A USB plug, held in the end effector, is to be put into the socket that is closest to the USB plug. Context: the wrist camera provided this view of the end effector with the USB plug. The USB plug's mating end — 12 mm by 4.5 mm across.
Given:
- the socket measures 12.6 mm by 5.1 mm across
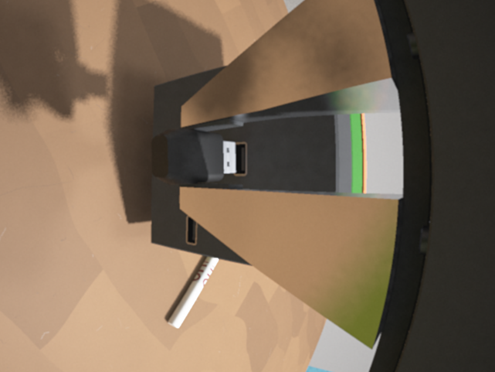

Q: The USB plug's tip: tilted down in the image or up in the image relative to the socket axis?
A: up
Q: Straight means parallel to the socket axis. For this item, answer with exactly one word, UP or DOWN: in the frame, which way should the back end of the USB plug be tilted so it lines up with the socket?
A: UP
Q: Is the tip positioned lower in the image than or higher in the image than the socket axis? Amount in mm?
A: 0.0 mm
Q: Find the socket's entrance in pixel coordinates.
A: x=240, y=158
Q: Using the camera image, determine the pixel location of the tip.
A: x=230, y=157
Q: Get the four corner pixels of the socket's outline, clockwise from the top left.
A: x=235, y=144, x=245, y=143, x=245, y=174, x=234, y=174
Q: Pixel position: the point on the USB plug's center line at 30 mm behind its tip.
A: x=180, y=156
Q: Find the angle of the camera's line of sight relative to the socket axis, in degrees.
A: 30 degrees
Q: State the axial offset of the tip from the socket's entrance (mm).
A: 7.9 mm
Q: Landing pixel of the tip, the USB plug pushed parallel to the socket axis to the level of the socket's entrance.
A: x=240, y=158
